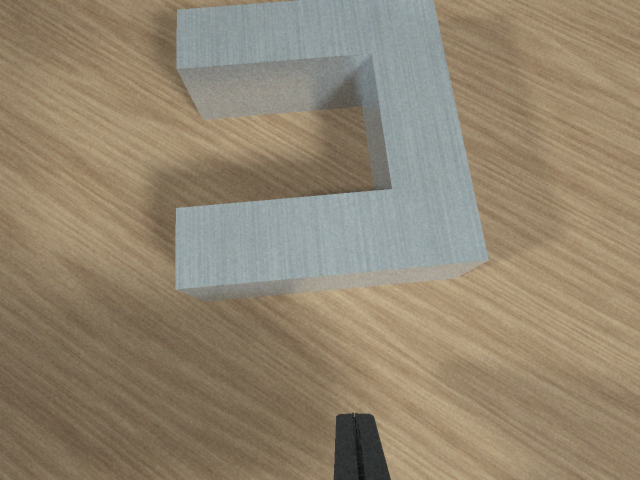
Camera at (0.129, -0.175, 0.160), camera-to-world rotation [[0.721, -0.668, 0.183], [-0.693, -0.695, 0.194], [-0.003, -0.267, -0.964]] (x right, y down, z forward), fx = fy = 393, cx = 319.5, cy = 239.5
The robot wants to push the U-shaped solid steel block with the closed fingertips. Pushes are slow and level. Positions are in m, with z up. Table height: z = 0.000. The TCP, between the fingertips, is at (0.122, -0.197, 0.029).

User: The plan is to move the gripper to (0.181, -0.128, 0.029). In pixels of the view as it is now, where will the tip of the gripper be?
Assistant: (333, 153)

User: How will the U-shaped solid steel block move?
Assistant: It slides along with almost no turn.
